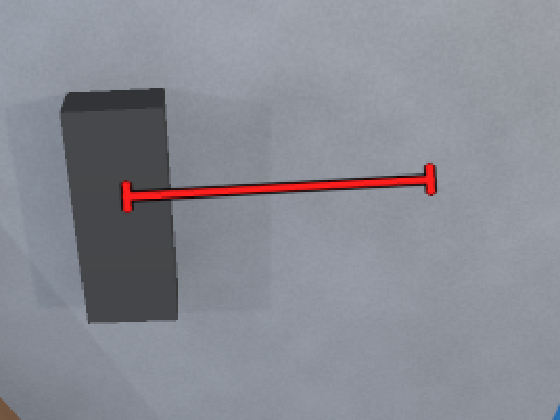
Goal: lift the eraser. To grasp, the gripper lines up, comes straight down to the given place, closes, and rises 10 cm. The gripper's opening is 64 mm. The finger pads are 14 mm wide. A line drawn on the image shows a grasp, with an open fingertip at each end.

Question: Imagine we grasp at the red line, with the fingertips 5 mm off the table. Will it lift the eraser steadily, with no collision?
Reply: No
